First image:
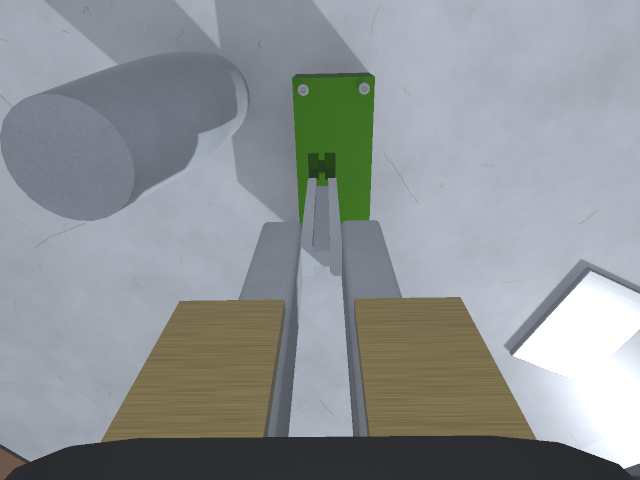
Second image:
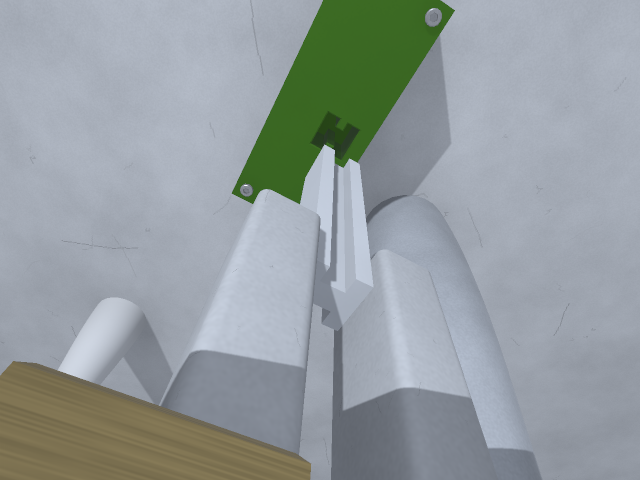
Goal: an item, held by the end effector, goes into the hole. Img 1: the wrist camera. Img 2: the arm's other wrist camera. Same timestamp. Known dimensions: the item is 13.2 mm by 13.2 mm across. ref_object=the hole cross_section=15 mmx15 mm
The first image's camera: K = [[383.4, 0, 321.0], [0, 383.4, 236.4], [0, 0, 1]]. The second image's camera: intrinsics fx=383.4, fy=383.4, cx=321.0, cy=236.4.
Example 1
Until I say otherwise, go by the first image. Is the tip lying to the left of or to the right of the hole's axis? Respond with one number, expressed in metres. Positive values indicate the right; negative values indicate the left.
0.0007

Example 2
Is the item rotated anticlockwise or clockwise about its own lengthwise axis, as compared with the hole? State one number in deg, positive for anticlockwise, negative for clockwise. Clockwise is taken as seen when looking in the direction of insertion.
0
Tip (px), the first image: (322, 191)
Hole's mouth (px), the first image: (321, 166)
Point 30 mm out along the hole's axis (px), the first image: (321, 184)
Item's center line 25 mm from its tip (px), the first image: (322, 212)
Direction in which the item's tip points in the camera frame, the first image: [0.01, -0.45, 0.89]
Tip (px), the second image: (332, 170)
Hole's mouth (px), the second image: (334, 137)
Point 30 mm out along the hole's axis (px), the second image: (333, 162)
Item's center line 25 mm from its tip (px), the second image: (330, 204)
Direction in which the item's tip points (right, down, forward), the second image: [0.04, -0.52, 0.85]
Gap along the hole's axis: 0.0394 m
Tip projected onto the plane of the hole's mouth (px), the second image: (333, 135)
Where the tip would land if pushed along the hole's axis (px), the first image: (322, 167)

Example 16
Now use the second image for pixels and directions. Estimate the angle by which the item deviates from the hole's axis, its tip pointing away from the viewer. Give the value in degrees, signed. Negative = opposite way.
0
